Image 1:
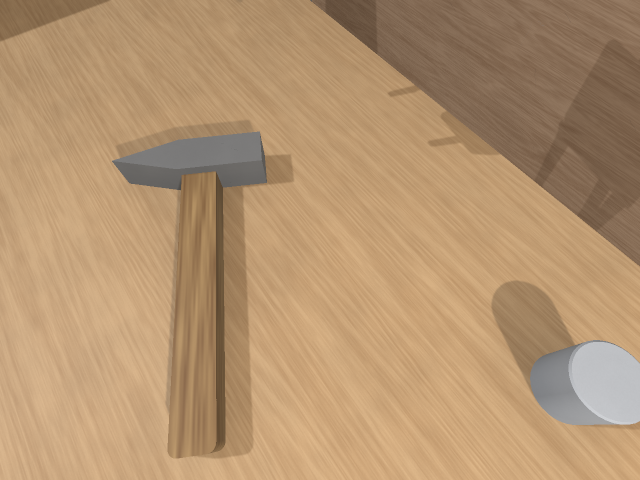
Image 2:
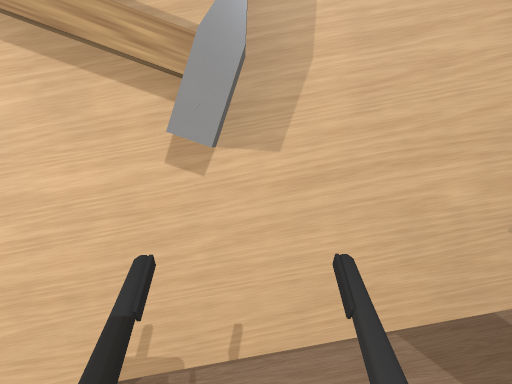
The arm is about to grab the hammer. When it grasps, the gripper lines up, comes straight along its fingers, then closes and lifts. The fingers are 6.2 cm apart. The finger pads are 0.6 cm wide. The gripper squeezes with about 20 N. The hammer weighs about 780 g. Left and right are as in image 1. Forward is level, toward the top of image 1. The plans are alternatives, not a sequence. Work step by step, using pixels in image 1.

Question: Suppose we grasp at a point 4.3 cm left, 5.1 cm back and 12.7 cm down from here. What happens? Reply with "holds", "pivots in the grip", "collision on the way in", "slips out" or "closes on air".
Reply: Open fingertips: [228, 137] and [252, 187]
Their height above the table: 1.0 cm
Way in: clear.
The fingers overlap it by 2.5 cm from their tips.
Width at the pads: 3.5 cm
Once gripped, the pads press on it about 15° from head-on.
Weight: about 780 g
Center of mass: [206, 174]
That's more twist than the pads can resist.
Answer: pivots in the grip

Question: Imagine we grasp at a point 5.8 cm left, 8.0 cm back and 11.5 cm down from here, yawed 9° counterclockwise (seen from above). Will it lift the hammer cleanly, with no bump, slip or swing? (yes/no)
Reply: Open fingertips: [198, 155] and [234, 205]
Their height above the table: 2.2 cm
Way in: a finger hits the hammer at [202, 144].
Answer: no
